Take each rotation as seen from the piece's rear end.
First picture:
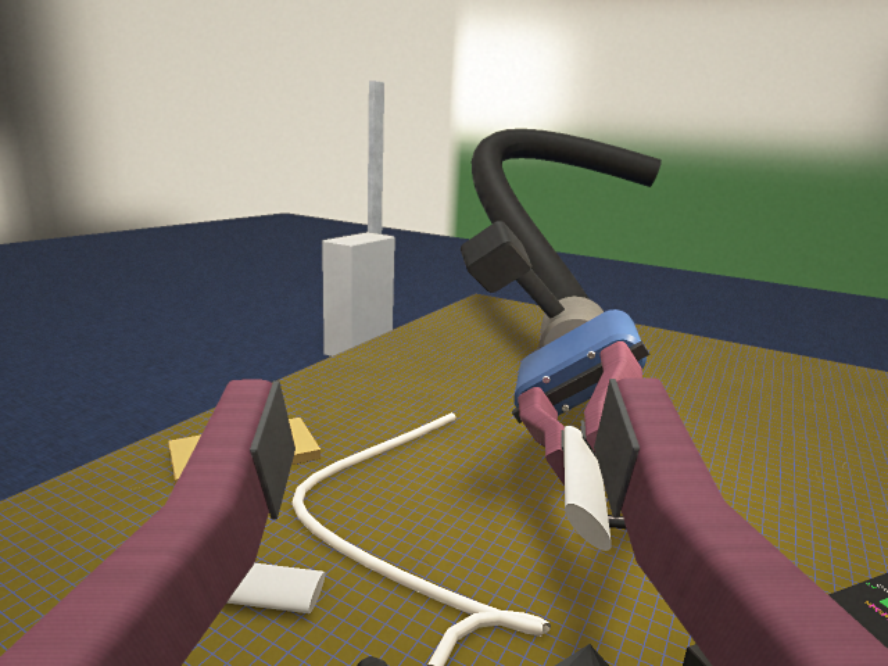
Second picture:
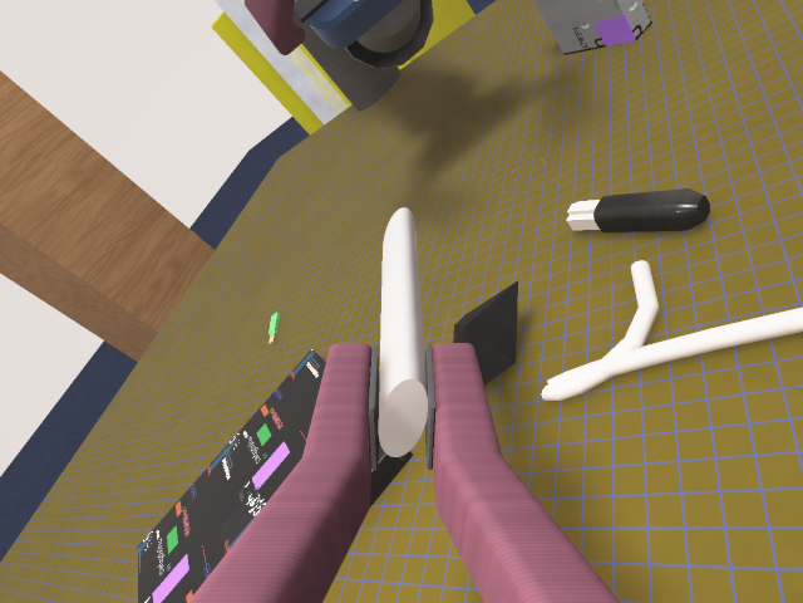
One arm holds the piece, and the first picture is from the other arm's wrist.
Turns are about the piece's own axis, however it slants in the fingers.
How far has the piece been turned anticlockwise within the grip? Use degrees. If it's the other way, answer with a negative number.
-8
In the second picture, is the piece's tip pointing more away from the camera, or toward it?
Away
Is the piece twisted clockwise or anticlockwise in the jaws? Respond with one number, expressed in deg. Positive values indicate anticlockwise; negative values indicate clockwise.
-8
